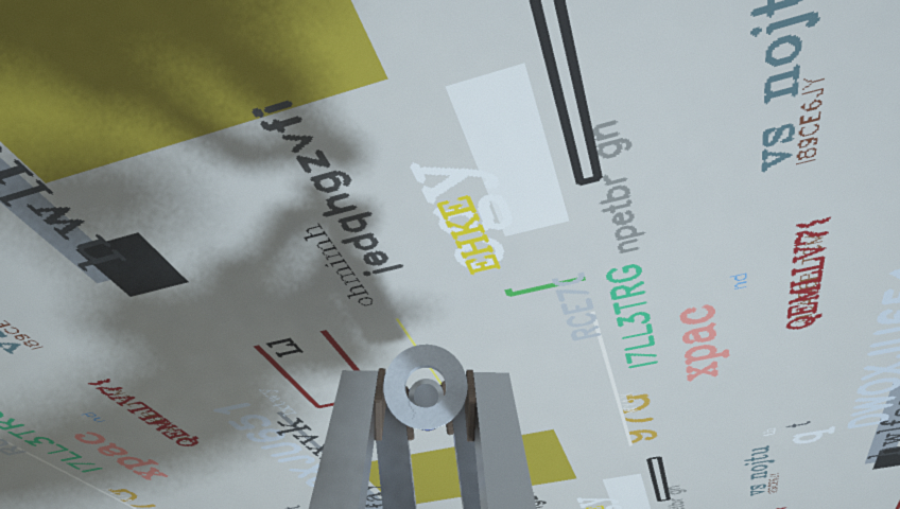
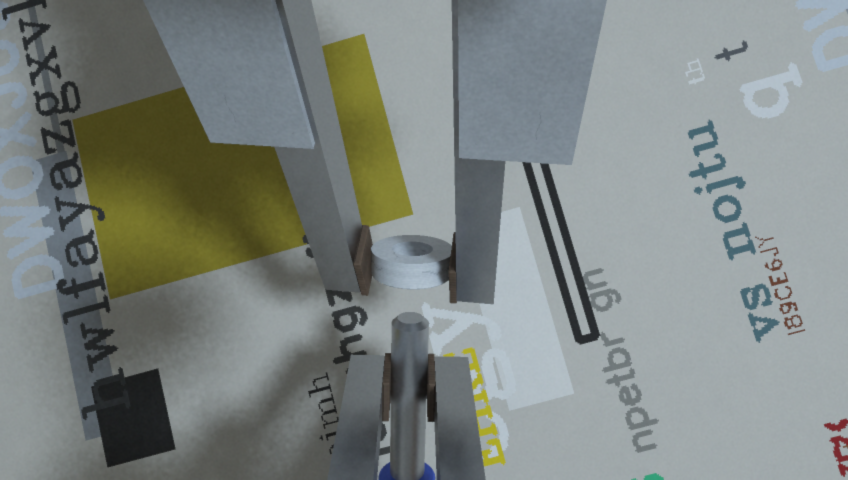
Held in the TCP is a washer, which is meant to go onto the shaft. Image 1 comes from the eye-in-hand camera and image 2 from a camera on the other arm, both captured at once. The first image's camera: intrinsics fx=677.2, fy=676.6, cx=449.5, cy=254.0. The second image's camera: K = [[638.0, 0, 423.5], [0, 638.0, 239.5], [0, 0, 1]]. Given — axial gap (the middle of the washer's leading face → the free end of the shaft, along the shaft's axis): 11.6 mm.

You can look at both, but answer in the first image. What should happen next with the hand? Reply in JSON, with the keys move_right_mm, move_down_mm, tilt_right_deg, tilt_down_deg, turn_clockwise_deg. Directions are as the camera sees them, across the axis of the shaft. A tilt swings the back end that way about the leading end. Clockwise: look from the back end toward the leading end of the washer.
{"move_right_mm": 0.0, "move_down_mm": 1.3, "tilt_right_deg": 0, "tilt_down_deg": 0, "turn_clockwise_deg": 0}
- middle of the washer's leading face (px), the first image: (425, 388)
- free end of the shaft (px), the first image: (426, 396)
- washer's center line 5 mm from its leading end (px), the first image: (425, 386)
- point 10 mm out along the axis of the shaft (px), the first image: (425, 393)
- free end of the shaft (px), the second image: (410, 317)
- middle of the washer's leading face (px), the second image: (412, 273)
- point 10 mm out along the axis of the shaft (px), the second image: (411, 281)
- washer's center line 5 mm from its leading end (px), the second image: (412, 254)
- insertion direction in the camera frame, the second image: [-0.03, 0.94, 0.34]
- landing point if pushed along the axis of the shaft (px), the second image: (411, 315)
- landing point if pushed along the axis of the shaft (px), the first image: (426, 391)
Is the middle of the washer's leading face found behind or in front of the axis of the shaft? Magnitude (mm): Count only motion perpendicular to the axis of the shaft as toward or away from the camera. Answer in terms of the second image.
behind, 1 mm
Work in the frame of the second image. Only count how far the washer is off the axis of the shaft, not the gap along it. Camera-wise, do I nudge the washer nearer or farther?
nearer
